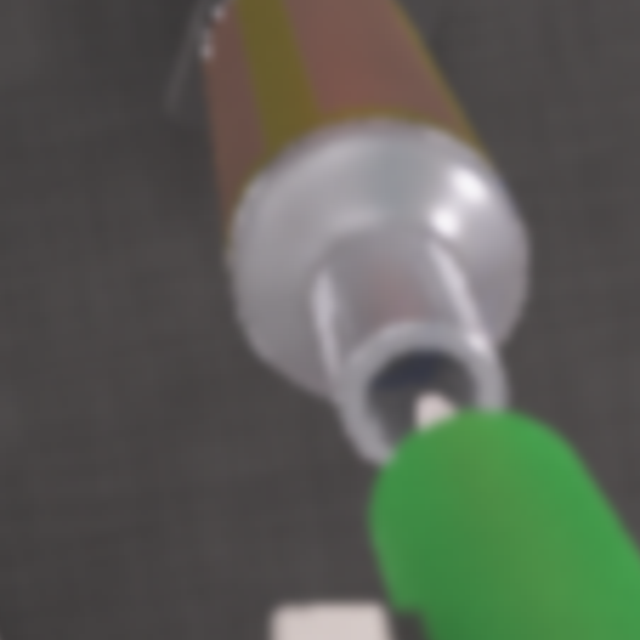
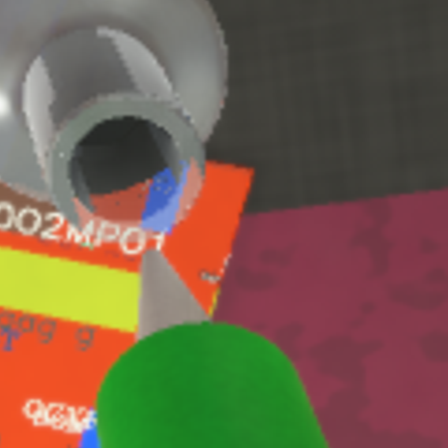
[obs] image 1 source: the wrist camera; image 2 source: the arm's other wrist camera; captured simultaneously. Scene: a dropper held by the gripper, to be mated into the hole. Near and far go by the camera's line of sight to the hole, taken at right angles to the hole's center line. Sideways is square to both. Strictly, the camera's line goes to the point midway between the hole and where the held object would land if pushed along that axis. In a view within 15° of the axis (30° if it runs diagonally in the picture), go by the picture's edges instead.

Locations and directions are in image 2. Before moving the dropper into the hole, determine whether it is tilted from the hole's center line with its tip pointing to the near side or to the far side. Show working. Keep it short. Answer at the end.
Tip at (152,257)
20 mm back along its center line: (198,410)
If it were straight, that would be at (200,377)
The difference has a component of 31.3 px to the far side
At about 14.21 px/mm, that's 31.3 / 14.21 = 2.2 mm
Its back end leans asin(2.2 / 20) = 6° that way, so its tip points to the near side
Answer: Near side
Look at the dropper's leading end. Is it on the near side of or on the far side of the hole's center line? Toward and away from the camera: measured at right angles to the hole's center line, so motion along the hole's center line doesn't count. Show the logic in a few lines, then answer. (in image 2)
Image 2: tip at (152,257), hole at (125,169)
Image 1: tip at (430,406), hole at (422,401)
Let g be the gap along the axis, d the offset away from image 2's camera, and s the offset to the right in image 2
s ≈ -0.7 mm
In image 2 it looks 6.8 mm out along the axis: 0.36 g + 0.93 d + 0.01 s = 6.8
In image 1 it looks 0.5 mm out along the axis: 0.45 g - 0.89 d + 0.06 s = 0.5
Solving: g = 8.9 mm, d = 3.9 mm
Answer: Far side
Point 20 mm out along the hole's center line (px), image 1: (467,535)
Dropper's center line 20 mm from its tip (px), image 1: (481,515)
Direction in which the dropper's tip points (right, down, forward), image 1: [0.06, -0.10, 0.99]
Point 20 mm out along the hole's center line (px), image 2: (166,267)
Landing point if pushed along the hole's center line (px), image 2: (134,215)
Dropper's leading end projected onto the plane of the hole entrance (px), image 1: (413,354)
